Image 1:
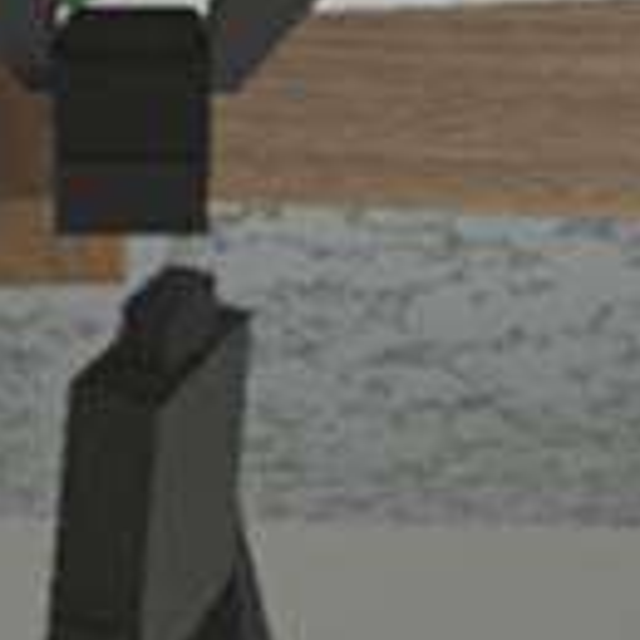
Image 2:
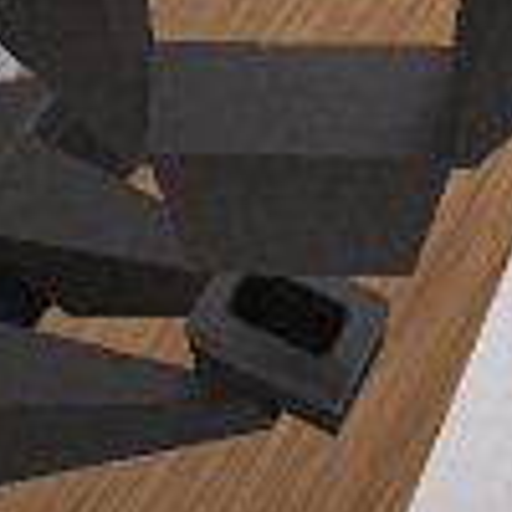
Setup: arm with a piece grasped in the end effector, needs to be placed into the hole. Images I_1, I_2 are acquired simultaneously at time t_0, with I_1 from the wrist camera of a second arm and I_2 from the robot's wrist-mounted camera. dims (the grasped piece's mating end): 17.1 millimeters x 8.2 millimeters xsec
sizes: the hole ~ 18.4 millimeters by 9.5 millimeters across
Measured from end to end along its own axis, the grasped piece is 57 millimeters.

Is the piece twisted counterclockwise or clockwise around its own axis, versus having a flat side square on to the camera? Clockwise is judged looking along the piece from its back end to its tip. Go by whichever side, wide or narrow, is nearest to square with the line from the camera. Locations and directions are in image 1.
Counterclockwise
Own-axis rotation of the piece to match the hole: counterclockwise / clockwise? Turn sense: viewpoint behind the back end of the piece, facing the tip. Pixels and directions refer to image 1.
Clockwise
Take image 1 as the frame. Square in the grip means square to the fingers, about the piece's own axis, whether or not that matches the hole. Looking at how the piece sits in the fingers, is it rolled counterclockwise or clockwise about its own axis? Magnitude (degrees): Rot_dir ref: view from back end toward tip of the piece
0°
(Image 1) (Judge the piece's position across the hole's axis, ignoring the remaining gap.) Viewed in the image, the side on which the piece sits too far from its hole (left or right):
Right
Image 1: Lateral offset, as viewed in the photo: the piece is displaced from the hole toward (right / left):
Right
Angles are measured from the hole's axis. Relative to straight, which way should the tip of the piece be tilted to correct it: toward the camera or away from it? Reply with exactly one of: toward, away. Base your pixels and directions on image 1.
away
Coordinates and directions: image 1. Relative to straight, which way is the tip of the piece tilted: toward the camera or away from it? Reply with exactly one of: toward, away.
toward
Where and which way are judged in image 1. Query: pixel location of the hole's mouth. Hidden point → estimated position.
(133, 196)
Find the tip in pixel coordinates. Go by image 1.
(171, 288)
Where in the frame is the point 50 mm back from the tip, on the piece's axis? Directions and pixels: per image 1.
(146, 585)
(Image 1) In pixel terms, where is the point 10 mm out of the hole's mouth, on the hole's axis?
(133, 263)
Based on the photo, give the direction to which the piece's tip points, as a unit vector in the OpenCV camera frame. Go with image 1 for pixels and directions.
[0.07, -0.95, -0.31]
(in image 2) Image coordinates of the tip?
(303, 252)
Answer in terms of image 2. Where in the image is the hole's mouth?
(288, 310)
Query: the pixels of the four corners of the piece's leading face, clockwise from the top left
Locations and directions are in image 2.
(252, 228), (354, 230), (354, 276), (251, 275)
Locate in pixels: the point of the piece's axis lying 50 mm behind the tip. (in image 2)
(301, 122)
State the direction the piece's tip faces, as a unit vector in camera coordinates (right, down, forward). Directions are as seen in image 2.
[0.00, 0.39, 0.92]
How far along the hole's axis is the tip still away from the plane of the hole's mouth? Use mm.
13.7 mm
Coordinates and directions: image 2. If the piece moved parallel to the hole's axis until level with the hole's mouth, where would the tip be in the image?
(303, 285)
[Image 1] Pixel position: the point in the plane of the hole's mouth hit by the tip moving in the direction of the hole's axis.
(171, 195)
